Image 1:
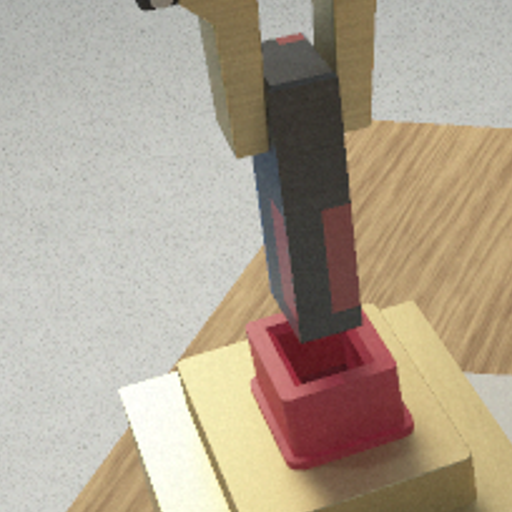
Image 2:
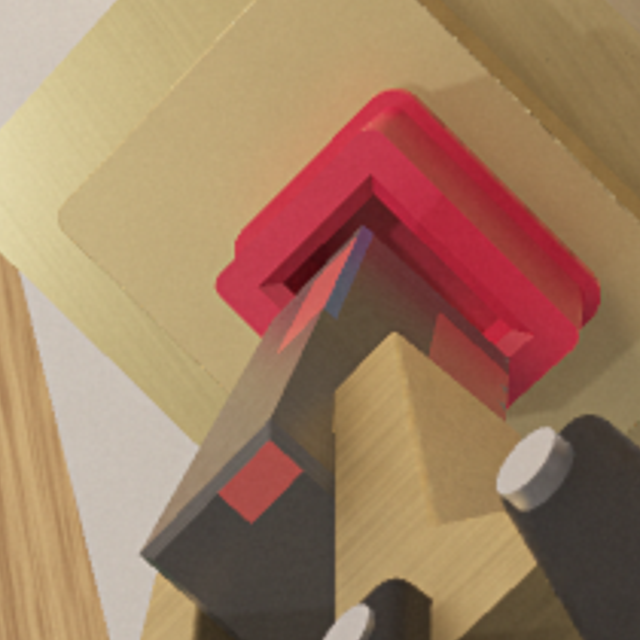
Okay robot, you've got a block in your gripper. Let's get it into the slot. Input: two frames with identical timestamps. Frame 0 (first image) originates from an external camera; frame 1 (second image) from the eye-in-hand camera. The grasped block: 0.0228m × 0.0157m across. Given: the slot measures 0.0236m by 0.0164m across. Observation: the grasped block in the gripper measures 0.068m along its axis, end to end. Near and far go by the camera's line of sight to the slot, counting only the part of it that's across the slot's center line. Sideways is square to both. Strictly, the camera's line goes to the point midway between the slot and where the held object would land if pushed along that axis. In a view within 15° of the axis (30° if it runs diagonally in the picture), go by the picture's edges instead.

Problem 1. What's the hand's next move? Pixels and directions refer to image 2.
Tilt the block's back end 3 degrees left, pivoting on its tip. Move the block 1 mm left. Then push it straight in.
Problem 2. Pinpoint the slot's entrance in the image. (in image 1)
(318,344)
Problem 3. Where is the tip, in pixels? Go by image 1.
(316,312)
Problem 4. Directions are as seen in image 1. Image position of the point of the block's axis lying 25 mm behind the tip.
(306,225)
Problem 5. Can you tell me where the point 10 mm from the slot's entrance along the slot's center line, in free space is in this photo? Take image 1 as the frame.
(312,311)
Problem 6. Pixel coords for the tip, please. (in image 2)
(391,336)
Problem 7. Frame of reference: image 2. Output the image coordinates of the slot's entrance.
(393,310)
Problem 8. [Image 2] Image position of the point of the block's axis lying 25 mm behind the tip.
(369,407)
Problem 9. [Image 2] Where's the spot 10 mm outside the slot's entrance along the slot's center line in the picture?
(380,333)
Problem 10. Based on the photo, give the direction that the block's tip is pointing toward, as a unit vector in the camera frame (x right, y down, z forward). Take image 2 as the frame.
[0.12, -0.23, 0.97]
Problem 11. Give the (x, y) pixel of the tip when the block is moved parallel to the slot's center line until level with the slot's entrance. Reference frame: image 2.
(403,313)
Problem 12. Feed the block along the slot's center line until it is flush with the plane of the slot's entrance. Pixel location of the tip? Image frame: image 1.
(322,345)
